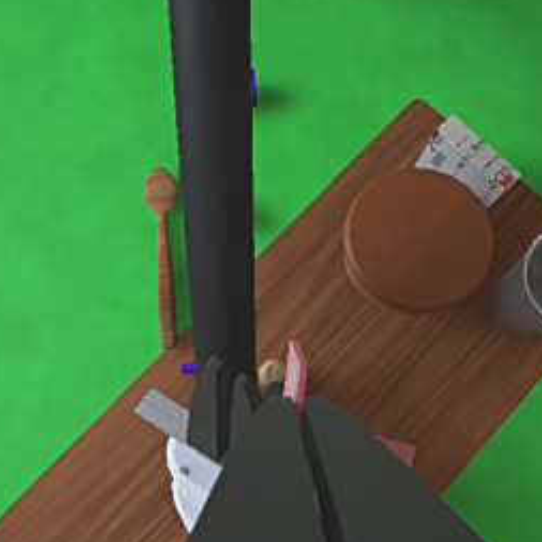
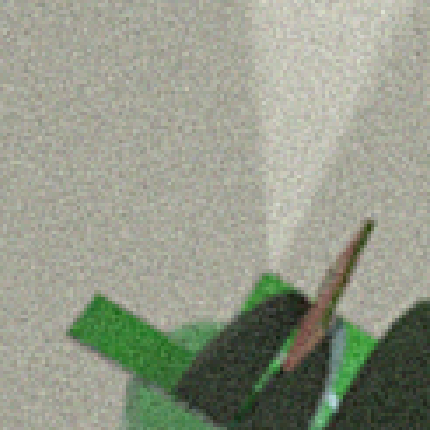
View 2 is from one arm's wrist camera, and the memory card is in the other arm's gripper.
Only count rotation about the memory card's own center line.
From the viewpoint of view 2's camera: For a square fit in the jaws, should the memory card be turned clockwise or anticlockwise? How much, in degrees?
Clockwise, 6 degrees
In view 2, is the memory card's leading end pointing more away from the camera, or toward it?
Toward
